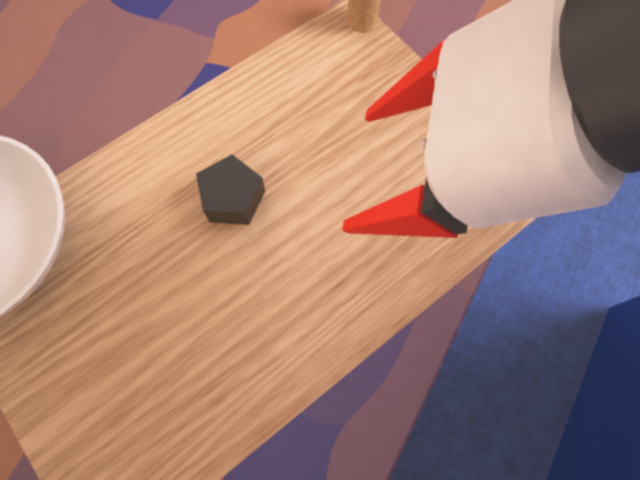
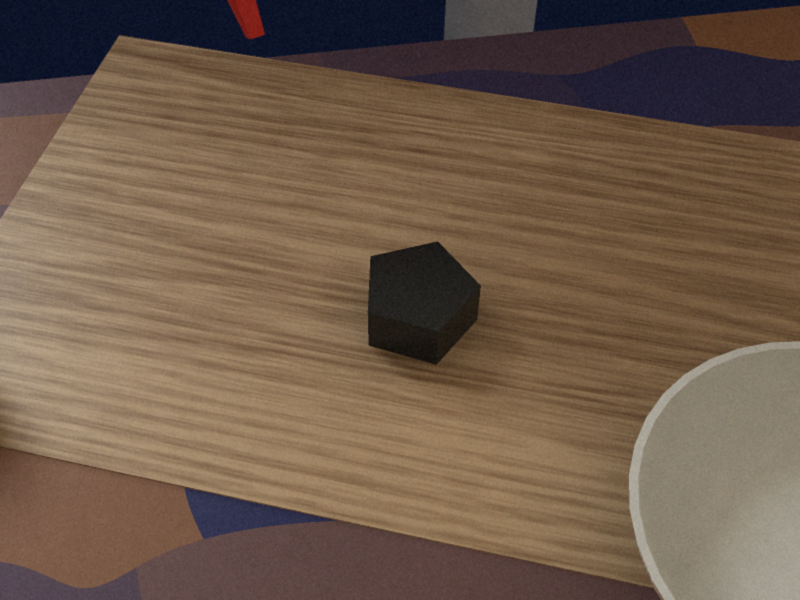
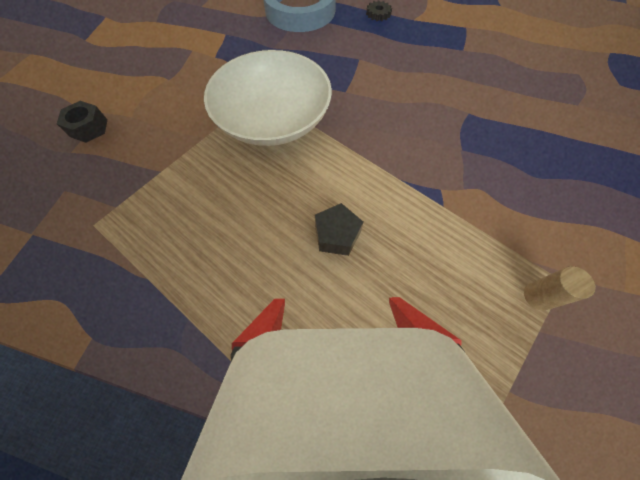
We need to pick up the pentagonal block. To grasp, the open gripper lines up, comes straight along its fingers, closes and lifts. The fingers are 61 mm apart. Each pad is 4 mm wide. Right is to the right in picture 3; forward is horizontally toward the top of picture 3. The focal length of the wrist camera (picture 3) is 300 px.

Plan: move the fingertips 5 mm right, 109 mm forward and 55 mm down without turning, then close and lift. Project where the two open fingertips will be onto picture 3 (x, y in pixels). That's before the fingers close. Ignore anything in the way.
(302, 195) and (370, 194)

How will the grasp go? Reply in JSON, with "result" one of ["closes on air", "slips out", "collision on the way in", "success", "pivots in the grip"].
{"result": "closes on air"}

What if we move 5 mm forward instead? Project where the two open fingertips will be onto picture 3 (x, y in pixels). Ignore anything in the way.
(285, 292) and (388, 291)

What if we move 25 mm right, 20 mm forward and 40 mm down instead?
(325, 286) and (408, 285)

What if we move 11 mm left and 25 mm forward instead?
(269, 261) and (367, 260)

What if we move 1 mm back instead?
(284, 303) and (389, 302)

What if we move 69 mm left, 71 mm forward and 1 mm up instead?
(187, 197) and (277, 196)

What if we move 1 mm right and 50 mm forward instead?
(290, 225) and (383, 224)

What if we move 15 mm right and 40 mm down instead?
(313, 314) and (399, 313)

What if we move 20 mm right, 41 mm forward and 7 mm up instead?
(319, 233) and (417, 232)
